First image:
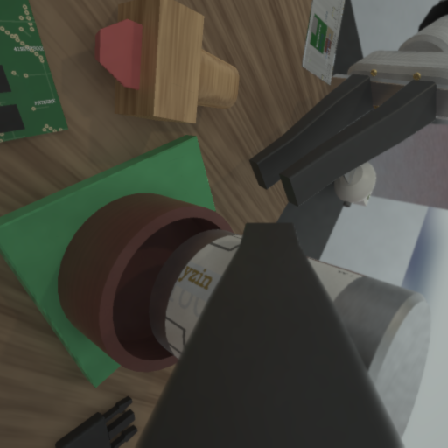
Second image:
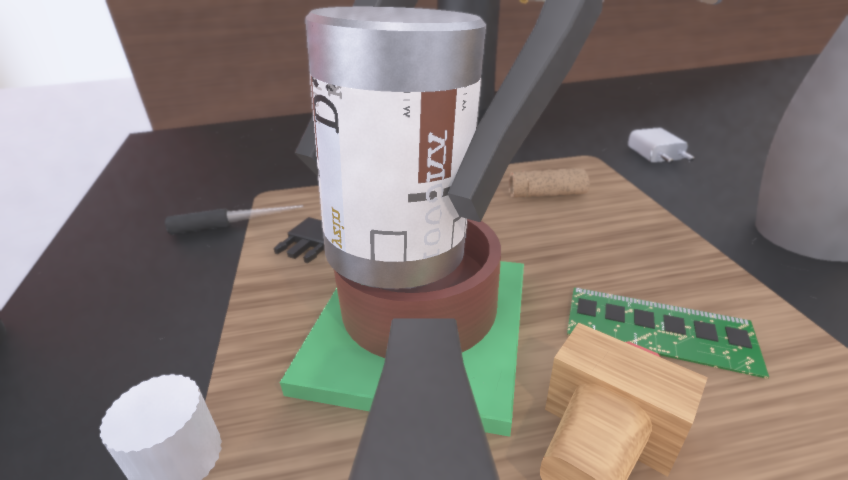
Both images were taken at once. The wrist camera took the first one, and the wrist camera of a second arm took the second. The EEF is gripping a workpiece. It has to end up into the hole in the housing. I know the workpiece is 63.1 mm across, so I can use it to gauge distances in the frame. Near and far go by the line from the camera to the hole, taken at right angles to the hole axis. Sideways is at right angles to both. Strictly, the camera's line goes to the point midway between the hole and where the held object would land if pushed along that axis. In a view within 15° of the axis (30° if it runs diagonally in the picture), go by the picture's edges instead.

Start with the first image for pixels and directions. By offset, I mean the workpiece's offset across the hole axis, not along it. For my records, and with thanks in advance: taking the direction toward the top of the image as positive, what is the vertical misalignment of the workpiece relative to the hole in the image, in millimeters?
+4 mm

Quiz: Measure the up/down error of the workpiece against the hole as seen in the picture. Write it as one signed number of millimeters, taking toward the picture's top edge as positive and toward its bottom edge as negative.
+4 mm

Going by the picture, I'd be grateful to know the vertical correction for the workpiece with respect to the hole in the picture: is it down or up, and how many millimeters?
Down, 4 mm

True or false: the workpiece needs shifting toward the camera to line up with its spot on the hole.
True

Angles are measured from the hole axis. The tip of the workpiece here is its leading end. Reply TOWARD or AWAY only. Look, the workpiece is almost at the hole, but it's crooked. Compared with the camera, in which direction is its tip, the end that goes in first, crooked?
AWAY
